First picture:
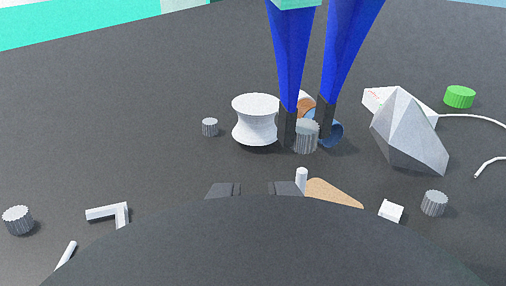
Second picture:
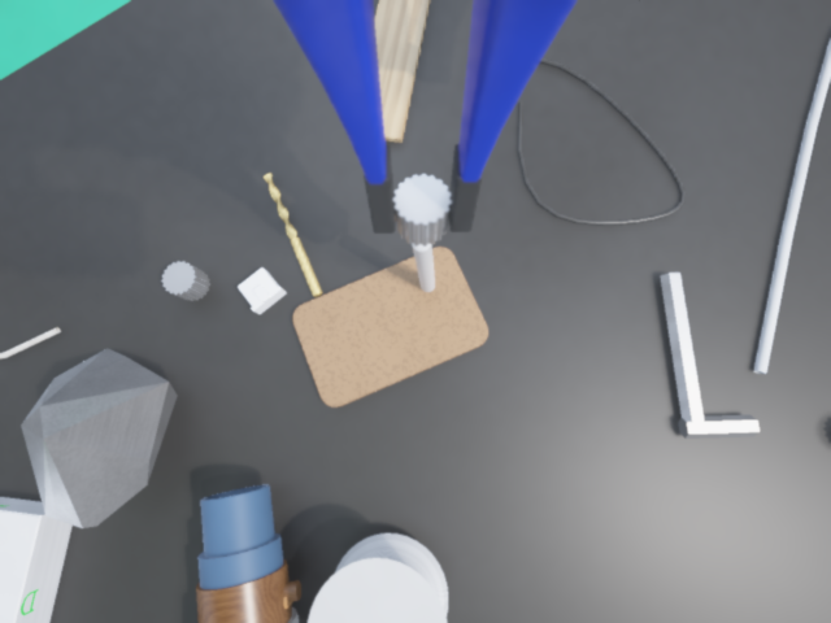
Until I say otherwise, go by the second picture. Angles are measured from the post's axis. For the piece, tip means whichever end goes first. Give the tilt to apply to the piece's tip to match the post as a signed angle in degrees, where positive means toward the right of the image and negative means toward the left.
+4.1°

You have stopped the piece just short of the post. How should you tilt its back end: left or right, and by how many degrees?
Left, 4.1°

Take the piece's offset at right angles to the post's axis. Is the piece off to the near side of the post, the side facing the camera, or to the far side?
near

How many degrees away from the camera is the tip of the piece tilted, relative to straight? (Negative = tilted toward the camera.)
-5.6°

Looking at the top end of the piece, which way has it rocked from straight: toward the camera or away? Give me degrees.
Away from the camera, 5.6°

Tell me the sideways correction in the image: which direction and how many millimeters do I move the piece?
Left, 1.1 mm
